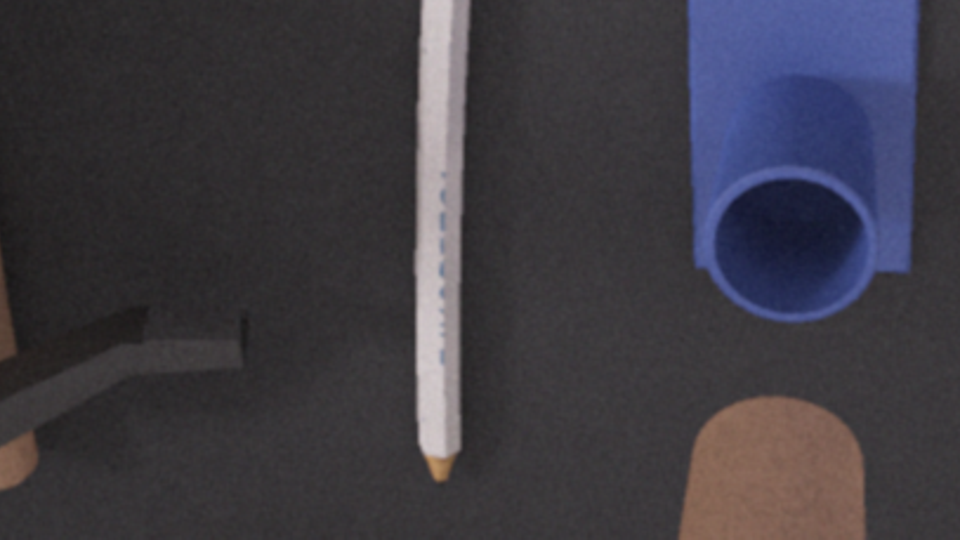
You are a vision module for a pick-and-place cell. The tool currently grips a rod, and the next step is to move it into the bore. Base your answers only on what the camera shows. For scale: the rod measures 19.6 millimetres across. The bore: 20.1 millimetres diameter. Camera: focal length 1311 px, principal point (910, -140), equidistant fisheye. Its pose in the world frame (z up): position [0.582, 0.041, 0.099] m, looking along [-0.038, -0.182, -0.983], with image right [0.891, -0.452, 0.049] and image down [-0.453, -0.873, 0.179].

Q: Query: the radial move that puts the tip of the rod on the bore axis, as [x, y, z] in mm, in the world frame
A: [8.0, 13.0, 0.0]
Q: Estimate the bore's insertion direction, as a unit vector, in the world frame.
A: [0.00, 0.00, -1.00]
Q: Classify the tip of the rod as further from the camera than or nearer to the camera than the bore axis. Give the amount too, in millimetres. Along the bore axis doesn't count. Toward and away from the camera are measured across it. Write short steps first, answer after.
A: Tip at (778, 455), bore at (791, 247)
Gap along the axis ≈ 25.0 mm
Pushed straight in, it lands at (785, 346)
Its miss has a component of 99.2 px further from the camera
Scale that way ≈ 6.51 px/mm
Offset = 99.2 / 6.51 = 15.2 mm
Final answer: Further, 15.2 mm
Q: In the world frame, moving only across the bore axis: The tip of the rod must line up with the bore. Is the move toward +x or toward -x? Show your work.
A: Move to the right ≈ -0.2 mm, along [0.84, -0.54, 0.00]
Move further from the camera ≈ -15.2 mm, along [-0.54, -0.84, 0.00]
x: -0.2 × 0.84 + -15.2 × -0.54 = 8.0 mm
Final answer: +x
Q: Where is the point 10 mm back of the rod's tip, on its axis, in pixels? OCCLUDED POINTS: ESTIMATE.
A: (774, 507)
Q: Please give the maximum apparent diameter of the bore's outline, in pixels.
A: 155 px
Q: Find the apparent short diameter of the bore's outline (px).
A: 135 px
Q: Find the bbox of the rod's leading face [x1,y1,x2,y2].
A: [711, 402, 844, 505]
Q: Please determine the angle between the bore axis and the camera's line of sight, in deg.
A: 27°
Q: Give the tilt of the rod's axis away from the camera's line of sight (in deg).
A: 36°
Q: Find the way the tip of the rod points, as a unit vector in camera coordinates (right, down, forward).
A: [-0.05, -0.18, 0.98]
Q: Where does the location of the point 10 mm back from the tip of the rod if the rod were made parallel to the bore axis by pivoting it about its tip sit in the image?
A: (774, 507)
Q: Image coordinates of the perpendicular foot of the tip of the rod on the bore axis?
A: (783, 348)
